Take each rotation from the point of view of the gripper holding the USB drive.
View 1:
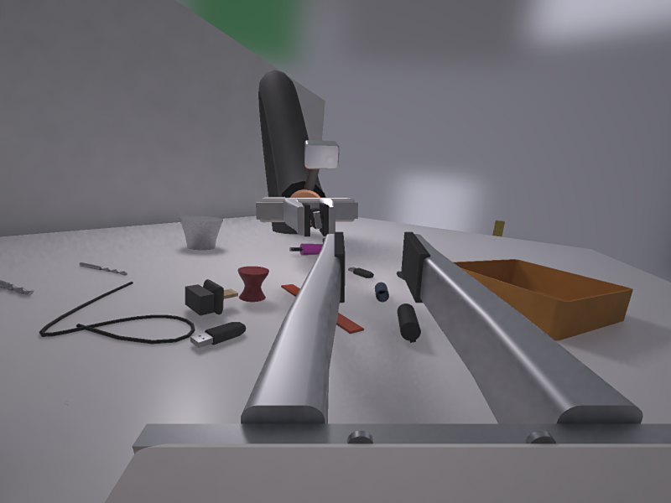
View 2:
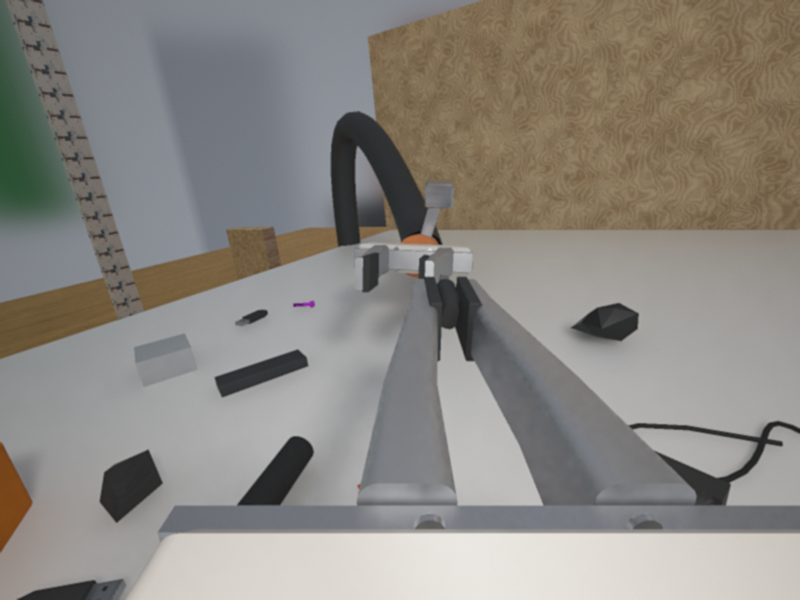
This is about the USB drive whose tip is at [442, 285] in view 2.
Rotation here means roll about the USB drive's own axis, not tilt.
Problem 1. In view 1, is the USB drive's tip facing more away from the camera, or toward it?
Toward

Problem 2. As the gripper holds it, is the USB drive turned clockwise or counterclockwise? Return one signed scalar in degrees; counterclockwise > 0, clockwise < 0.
-10.0

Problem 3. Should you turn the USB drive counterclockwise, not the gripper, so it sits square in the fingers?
Yes
